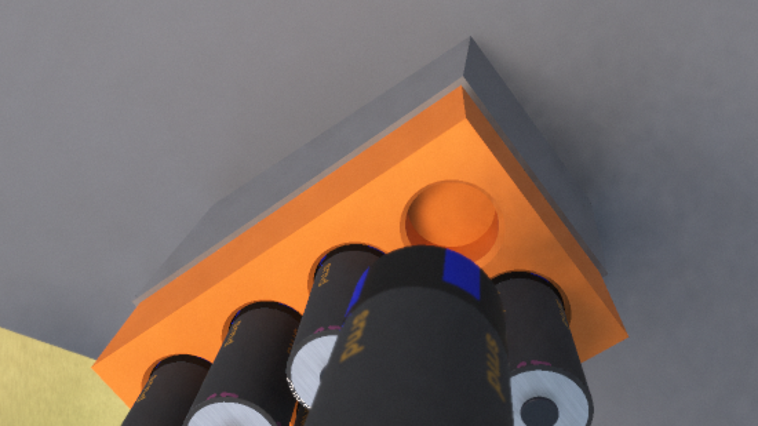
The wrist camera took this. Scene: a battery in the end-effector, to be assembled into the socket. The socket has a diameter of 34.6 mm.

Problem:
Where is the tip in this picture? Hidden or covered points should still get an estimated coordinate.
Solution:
(426, 316)
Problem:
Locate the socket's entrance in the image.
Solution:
(452, 228)
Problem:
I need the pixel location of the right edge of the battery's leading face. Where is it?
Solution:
(504, 320)
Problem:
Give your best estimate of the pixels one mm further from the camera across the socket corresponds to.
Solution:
2.5
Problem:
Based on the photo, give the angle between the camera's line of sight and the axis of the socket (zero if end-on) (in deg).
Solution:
30
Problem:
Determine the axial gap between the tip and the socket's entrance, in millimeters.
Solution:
87.8
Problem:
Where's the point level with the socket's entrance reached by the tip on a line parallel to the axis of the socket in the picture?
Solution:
(430, 154)
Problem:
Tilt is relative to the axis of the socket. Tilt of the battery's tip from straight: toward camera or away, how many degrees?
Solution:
Away, 6°
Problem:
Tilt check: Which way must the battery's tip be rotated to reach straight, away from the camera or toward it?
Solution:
The tip must be rotated 6° toward the camera.
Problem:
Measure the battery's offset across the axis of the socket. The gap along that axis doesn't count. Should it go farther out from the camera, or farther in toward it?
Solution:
Farther out from the camera, 29.0 mm.
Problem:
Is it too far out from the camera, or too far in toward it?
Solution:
Too far in toward the camera, 29.0 mm.
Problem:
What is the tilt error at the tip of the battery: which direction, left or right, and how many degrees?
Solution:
Right, 4°
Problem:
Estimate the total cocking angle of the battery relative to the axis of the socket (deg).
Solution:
7
